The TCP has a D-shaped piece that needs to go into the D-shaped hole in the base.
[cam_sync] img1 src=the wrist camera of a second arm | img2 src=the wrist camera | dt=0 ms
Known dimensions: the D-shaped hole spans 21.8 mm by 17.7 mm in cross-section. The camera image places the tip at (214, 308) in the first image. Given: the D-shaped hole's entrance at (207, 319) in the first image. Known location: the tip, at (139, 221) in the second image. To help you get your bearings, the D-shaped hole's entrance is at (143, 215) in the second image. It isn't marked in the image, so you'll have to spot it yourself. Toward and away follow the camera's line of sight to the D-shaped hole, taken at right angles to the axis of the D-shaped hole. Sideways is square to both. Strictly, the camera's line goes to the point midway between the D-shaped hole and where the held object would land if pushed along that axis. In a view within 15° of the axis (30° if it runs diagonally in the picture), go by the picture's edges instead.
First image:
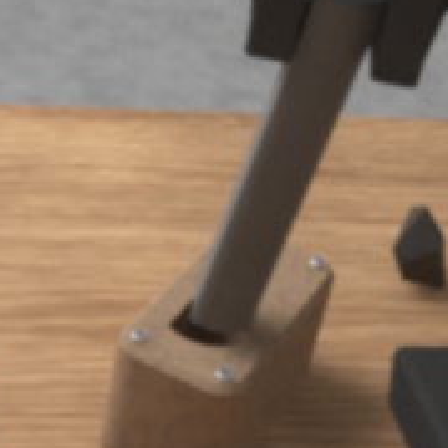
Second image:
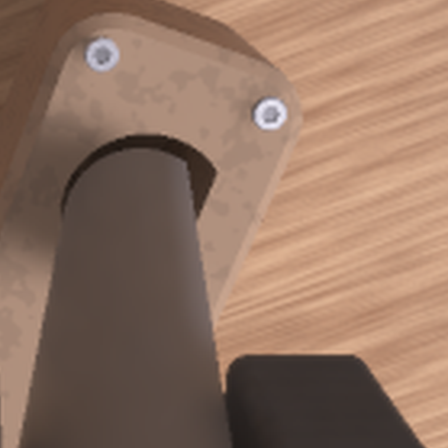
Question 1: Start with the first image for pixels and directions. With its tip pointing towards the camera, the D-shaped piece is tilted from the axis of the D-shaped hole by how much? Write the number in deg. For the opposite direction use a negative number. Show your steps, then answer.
Tip at (214, 308)
50 mm back along its center line: (282, 140)
If it were straight, that would be at (256, 130)
The difference has a component of 3.2 px towards the camera
At about 2.08 px/mm, that's 3.2 / 2.08 = 1.5 mm
Its tail end leans asin(1.5 / 50) = 2° that way, so its tip points away from the camera
Answer: -2
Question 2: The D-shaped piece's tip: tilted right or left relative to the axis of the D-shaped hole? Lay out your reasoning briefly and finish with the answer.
Tip at (214, 308)
50 mm back along its center line: (282, 140)
If it were straight, that would be at (256, 130)
The difference has a component of 27.5 px right
At about 4.52 px/mm, that's 27.5 / 4.52 = 6.1 mm
Its tail end leans asin(6.1 / 50) = 7° that way, so its tip points left
Answer: Left
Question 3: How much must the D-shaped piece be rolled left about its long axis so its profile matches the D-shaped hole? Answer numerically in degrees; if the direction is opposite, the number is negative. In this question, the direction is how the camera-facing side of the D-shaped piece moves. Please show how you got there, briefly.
Across its tip, its midline runs from (188, 300) to (240, 317)
Matched to the D-shaped hole, that would run from (190, 295) to (238, 322)
So it's rolled about 20° right
Answer: 20
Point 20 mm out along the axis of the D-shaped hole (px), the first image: (223, 251)
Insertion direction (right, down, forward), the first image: [-0.13, 0.85, 0.52]
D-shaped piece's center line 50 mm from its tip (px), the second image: (141, 368)
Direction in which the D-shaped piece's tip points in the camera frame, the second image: [0.12, -0.28, 0.95]
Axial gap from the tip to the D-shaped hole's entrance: 3.7 mm
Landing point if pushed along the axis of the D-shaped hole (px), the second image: (136, 212)
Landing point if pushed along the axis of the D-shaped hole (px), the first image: (211, 321)
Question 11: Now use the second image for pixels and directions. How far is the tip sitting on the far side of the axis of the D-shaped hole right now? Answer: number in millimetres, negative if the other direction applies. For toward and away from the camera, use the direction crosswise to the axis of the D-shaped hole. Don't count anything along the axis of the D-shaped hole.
-0.8
